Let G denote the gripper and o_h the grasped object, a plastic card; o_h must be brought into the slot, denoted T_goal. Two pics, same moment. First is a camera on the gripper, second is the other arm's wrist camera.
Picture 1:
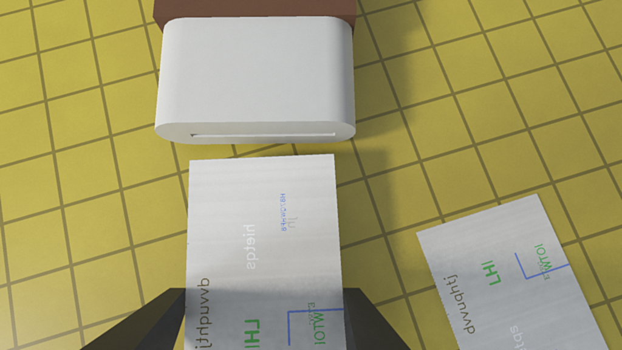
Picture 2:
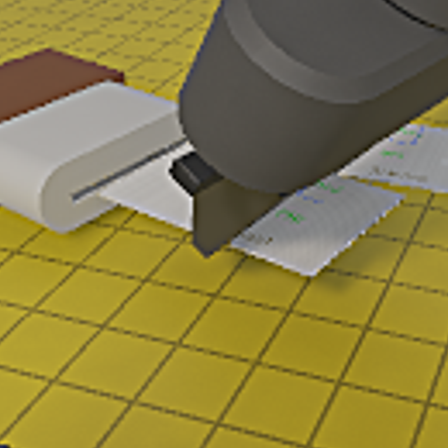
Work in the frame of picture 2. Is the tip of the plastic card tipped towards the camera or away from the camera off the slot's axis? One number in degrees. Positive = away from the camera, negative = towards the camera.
-1

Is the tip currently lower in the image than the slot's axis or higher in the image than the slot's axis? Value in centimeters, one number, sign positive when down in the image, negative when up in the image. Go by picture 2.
-0.44

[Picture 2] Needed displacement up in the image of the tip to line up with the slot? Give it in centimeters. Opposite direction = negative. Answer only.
-0.44

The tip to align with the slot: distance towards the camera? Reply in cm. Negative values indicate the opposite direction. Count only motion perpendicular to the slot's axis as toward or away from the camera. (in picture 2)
-0.29

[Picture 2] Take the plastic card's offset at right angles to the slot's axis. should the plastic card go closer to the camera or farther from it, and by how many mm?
farther from the camera, 2.9 mm

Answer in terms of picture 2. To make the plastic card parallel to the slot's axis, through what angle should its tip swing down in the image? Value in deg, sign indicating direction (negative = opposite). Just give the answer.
-2
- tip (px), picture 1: (261, 157)
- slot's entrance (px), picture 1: (263, 134)
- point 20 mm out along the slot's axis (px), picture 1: (262, 184)
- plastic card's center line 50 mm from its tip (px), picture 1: (264, 296)
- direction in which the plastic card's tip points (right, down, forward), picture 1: [-0.05, -0.97, 0.25]
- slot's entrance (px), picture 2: (134, 167)
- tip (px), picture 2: (155, 162)
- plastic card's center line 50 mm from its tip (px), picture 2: (268, 201)
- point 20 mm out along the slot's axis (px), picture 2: (174, 183)
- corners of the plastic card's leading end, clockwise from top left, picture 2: (100, 191), (203, 135), (203, 137), (100, 193)
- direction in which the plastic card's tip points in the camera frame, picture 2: [-0.84, -0.28, 0.47]
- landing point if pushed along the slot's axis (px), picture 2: (133, 154)
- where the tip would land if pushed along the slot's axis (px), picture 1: (262, 130)
